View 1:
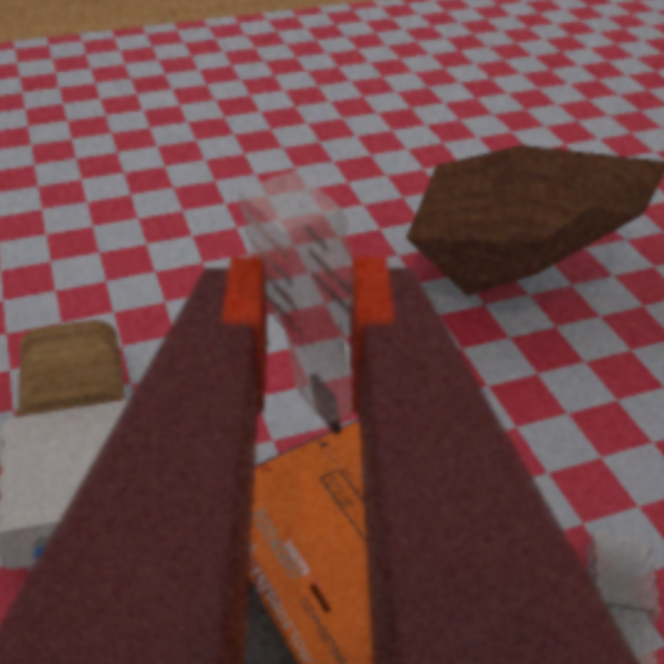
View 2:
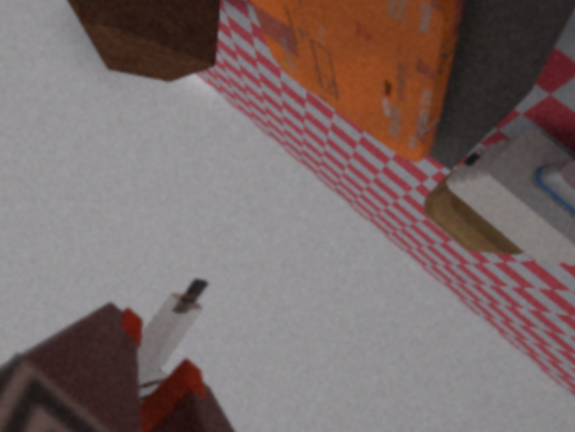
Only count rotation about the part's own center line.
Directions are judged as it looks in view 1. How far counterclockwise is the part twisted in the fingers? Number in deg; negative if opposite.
29
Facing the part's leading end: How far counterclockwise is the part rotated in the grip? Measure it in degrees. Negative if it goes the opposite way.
-29
